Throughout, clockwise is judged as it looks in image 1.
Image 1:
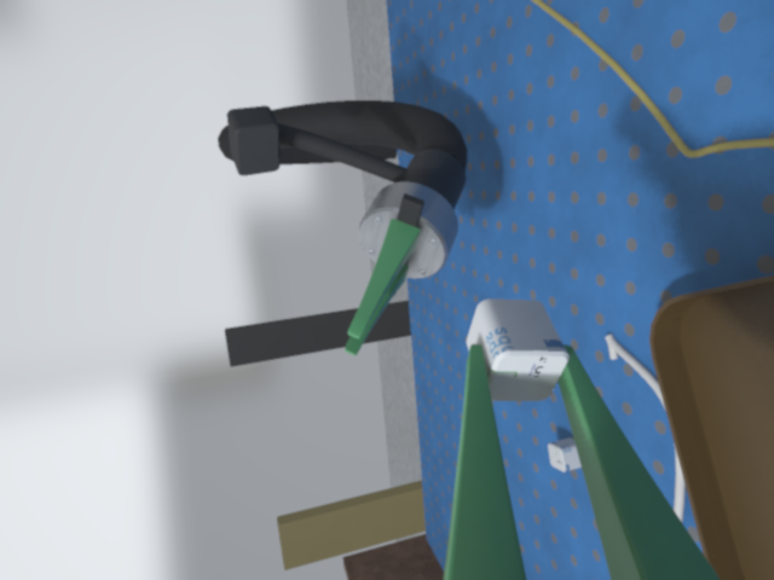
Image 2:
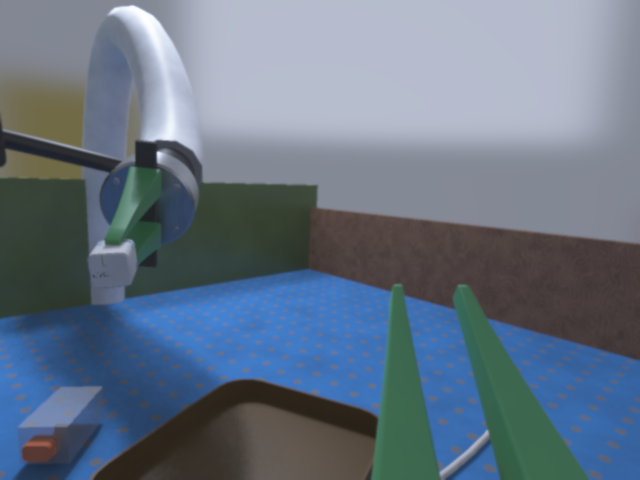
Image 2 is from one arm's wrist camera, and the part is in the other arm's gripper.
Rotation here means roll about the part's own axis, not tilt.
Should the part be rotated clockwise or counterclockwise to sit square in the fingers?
Counterclockwise
